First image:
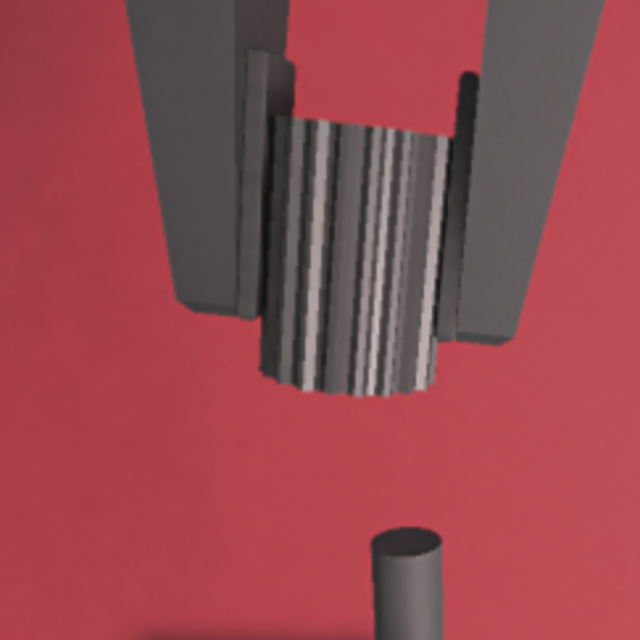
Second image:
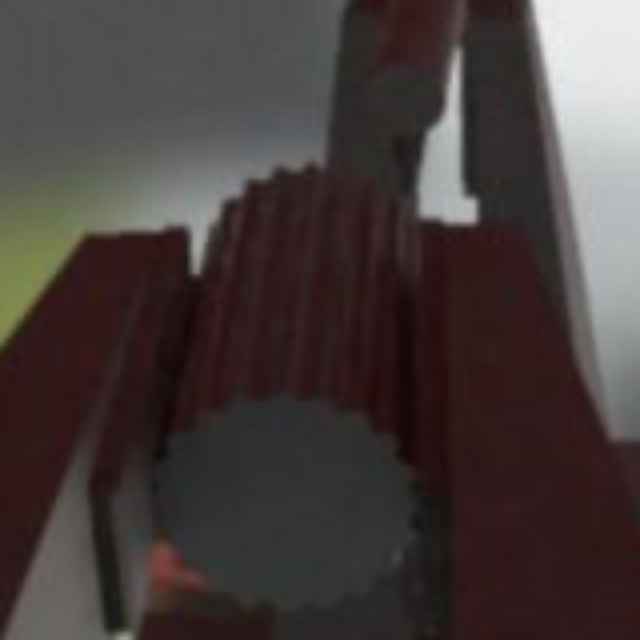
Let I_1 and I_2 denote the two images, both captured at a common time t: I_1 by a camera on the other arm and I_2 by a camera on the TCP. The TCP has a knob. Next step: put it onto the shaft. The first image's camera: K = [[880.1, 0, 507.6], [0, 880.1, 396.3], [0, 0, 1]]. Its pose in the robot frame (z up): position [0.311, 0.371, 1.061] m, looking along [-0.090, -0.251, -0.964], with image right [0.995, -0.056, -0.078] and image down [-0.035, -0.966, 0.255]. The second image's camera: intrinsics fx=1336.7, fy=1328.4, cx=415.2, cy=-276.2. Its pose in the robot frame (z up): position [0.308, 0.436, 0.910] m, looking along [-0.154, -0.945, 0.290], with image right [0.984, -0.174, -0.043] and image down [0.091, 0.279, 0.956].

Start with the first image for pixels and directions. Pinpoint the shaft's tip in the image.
(406, 541)

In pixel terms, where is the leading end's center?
(348, 373)

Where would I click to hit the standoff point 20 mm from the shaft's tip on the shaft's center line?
(399, 355)

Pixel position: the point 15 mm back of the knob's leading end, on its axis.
(359, 216)

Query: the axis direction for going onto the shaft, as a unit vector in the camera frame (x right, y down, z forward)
[0.00, 0.96, 0.27]

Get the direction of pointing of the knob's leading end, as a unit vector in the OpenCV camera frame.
[-0.11, 0.96, 0.25]

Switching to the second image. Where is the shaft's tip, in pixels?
(405, 100)

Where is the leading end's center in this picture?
(314, 255)

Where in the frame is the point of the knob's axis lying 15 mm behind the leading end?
(295, 404)

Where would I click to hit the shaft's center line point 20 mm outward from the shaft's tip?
(372, 251)

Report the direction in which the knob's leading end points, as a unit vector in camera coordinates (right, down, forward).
[0.01, -0.27, 0.96]

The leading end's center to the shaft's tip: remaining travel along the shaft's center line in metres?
0.0186 m

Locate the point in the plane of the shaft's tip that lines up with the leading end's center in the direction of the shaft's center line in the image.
(353, 116)

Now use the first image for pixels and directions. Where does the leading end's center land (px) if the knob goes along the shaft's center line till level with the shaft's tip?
(357, 549)

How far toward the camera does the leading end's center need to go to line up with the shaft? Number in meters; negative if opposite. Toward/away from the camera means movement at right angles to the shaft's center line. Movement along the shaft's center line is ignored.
-0.0011

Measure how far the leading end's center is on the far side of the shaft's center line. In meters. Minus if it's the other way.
-0.0011

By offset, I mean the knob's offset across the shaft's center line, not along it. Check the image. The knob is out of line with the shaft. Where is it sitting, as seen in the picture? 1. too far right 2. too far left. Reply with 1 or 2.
2

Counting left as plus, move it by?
-5.1 mm

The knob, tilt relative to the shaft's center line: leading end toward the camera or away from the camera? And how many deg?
Toward, 1 degree

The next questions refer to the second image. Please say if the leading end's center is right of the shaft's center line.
No

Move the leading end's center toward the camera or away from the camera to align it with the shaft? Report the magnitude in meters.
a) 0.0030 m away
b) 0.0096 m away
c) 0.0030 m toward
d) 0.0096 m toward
c

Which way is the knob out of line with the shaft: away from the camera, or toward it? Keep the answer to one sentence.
It is out of line away from the camera.
